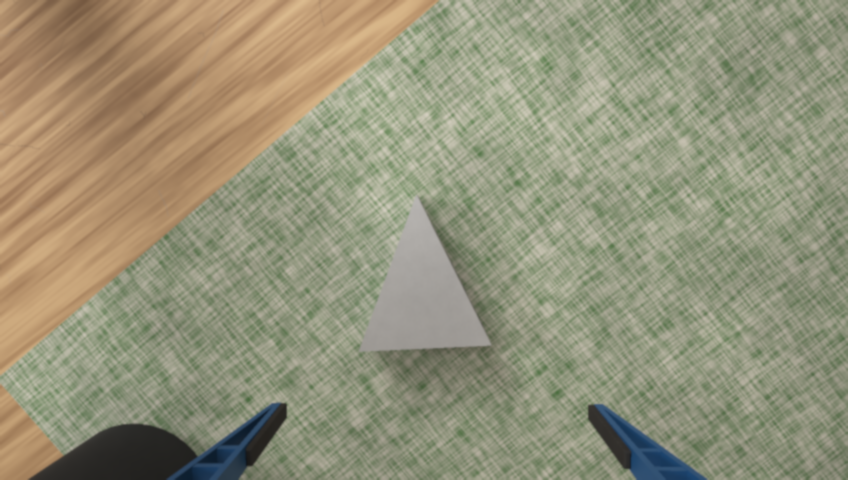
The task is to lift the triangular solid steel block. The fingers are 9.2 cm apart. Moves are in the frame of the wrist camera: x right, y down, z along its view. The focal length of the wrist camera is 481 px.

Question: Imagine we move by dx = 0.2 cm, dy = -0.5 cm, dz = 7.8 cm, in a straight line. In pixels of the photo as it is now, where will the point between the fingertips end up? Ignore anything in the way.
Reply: [436, 340]

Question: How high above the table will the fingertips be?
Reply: 3.1 cm

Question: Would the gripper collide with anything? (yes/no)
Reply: no
